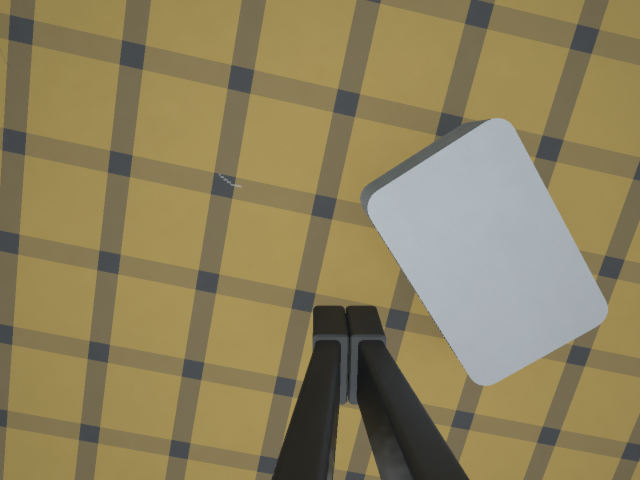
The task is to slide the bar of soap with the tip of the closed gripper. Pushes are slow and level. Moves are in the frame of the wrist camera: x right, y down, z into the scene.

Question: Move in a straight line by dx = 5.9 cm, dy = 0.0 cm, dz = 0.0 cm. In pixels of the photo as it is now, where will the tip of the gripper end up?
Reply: (512, 335)

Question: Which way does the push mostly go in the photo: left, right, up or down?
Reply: right

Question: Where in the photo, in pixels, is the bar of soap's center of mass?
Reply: (478, 252)

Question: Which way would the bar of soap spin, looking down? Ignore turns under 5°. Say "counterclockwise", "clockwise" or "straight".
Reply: counterclockwise

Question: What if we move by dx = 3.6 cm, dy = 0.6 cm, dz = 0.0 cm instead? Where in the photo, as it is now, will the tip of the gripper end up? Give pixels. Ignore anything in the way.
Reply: (447, 354)

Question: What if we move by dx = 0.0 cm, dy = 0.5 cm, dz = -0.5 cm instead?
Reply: (345, 355)
